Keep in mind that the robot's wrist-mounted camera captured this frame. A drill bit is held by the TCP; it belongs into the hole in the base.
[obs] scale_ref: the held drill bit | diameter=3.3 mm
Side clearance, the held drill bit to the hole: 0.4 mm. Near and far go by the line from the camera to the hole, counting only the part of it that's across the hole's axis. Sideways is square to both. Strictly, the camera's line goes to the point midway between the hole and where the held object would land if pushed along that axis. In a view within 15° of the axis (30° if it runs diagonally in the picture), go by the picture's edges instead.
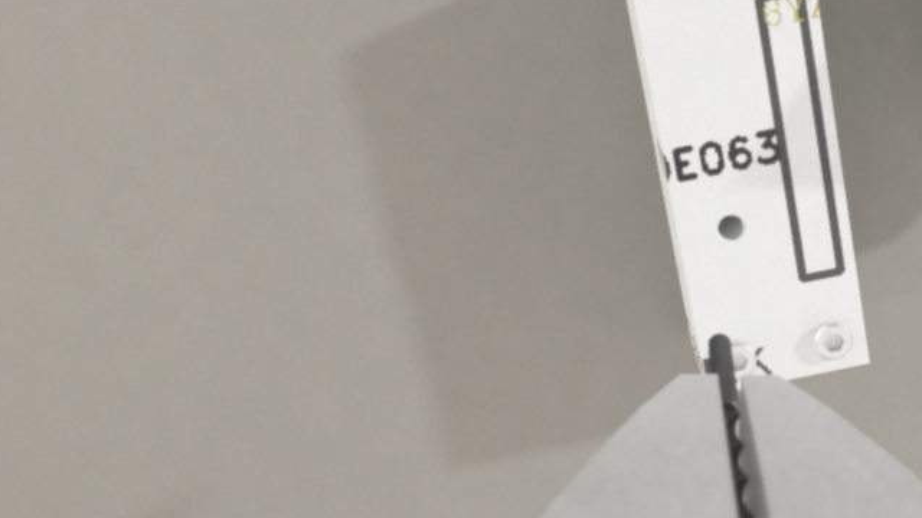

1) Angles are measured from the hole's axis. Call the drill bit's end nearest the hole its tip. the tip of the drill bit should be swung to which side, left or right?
left
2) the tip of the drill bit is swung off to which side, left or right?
right
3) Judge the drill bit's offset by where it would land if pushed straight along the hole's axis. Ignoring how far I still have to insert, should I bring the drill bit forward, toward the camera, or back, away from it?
I should bring it forward.
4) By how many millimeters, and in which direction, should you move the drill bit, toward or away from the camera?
7.8 mm toward the camera
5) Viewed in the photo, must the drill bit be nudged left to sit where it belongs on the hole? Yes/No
No
